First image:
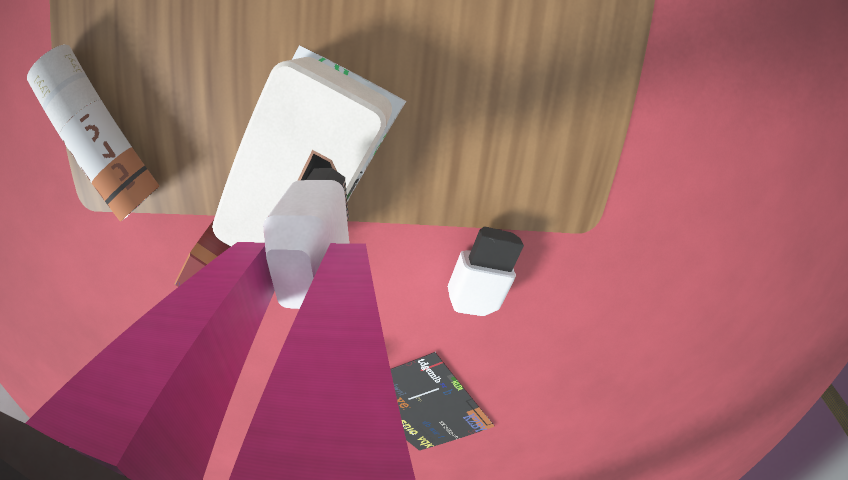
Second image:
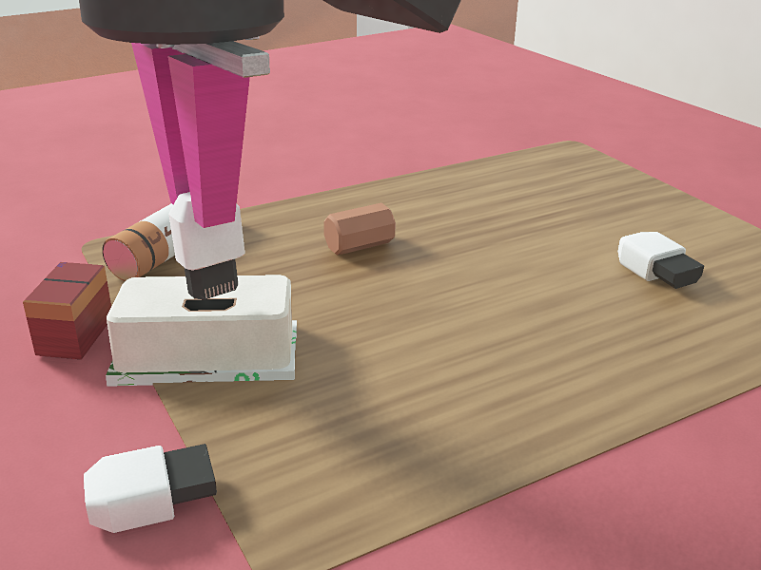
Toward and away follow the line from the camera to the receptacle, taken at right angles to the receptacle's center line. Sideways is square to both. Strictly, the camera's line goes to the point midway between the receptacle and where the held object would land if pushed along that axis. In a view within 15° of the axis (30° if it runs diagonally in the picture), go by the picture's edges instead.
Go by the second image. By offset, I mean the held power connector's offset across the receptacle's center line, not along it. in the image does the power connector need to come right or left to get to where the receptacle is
left

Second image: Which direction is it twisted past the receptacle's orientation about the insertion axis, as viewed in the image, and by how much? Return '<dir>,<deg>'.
counterclockwise,31

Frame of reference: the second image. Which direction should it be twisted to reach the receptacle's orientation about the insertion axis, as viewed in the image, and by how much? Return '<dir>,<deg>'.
clockwise,31

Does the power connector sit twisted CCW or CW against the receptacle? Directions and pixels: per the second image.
It sits twisted 31° CCW.

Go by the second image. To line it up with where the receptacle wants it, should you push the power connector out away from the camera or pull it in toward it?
Push out

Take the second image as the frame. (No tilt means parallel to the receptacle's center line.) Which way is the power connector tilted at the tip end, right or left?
Right

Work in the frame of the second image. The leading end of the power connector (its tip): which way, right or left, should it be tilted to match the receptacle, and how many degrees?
Left, 3°
